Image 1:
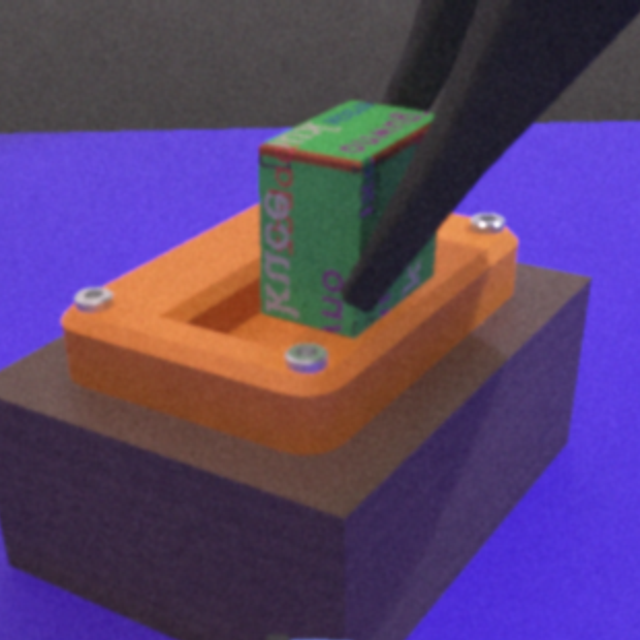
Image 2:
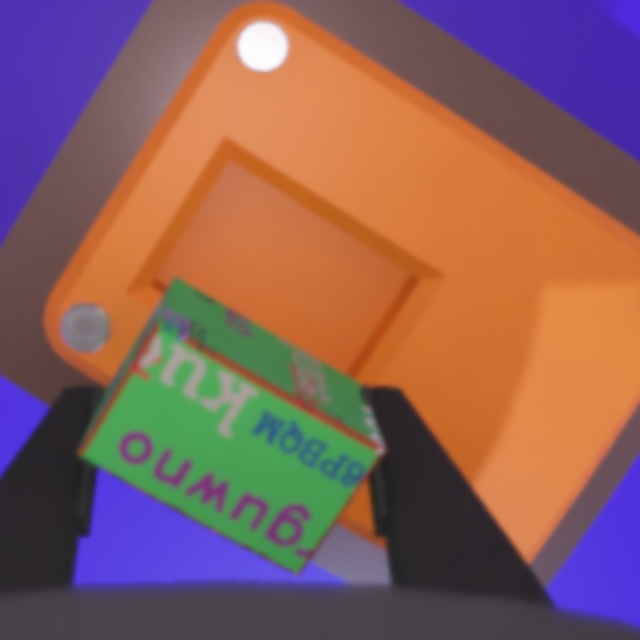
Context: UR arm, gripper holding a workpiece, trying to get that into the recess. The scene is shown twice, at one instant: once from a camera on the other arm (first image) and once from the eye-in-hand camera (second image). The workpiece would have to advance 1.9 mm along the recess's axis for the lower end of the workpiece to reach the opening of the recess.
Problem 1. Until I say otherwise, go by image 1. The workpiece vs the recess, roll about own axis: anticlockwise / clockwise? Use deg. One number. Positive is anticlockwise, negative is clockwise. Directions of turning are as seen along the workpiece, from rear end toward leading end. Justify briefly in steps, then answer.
Across its leading end, its midline runs from (308, 286) to (393, 307)
Matched to the recess, that would run from (308, 286) to (393, 308)
So it's rolled about 1° anticlockwise
So: 1
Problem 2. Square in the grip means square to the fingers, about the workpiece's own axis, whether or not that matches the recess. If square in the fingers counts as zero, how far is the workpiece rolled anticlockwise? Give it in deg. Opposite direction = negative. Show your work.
Across its leading end, its midline runs from (308, 286) to (393, 307)
Square in the fingers, that would run from (301, 296) to (399, 297)
So it's rolled about 31° clockwise
So: -31
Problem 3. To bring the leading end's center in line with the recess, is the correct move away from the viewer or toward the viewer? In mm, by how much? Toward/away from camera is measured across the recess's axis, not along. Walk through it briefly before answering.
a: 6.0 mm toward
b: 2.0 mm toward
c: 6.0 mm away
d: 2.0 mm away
Leading end at (350, 297), recess at (275, 294)
Gap along the axis ≈ 1.9 mm
Pushed straight in, it lands at (350, 309)
Its miss has a component of 17.2 px toward the viewer
Scale that way ≈ 2.85 px/mm
Offset = 17.2 / 2.85 = 6.0 mm
So: c
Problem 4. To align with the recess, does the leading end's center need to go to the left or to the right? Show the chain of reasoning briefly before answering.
Leading end at (350, 297), recess at (275, 294)
Gap along the axis ≈ 1.9 mm
Pushed straight in, it lands at (350, 309)
Its miss has a component of 73.8 px to the right
Scale that way ≈ 6.84 px/mm
Offset = 73.8 / 6.84 = 10.8 mm
So: left
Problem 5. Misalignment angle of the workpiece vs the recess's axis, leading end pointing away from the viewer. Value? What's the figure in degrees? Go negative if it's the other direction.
0
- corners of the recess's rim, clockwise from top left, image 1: (177, 314), (276, 254), (368, 275), (275, 340)
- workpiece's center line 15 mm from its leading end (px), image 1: (353, 193)
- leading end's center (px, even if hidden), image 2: (233, 384)
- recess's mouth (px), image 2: (287, 286)
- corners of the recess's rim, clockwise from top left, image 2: (230, 160), (423, 282), (341, 407), (148, 288)
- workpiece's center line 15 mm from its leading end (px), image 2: (231, 427)
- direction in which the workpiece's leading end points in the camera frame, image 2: [0.01, -0.02, 1.00]
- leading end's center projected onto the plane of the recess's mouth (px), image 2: (233, 380)
